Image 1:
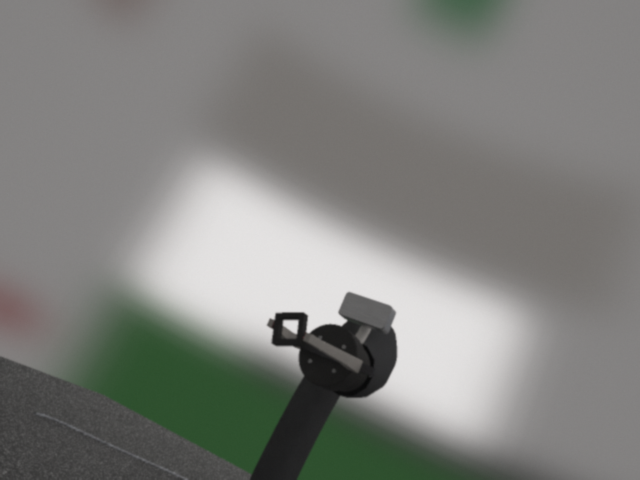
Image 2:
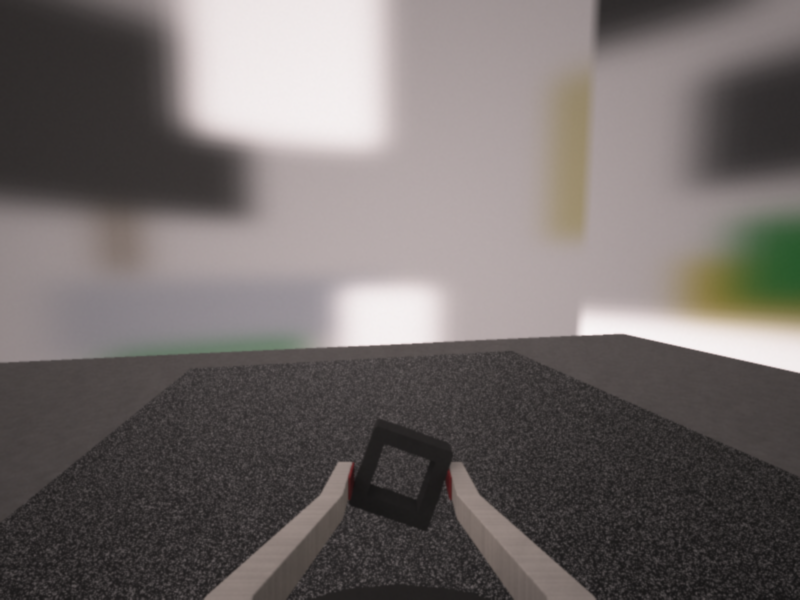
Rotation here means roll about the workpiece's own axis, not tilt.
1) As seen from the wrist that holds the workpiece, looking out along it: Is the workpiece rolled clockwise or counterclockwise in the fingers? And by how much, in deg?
Clockwise, 19.2°
